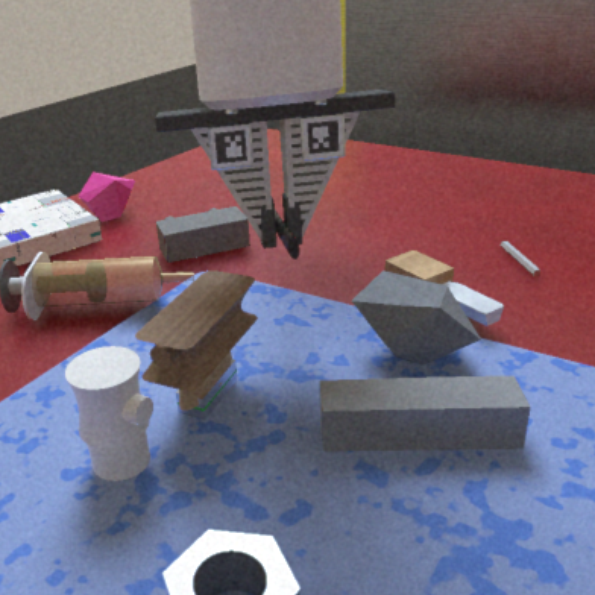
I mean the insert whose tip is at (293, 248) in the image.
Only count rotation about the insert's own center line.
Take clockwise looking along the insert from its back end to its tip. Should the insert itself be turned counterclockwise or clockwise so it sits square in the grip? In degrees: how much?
7.4 deg counterclockwise

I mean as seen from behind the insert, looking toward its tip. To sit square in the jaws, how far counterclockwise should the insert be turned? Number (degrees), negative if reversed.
7.4
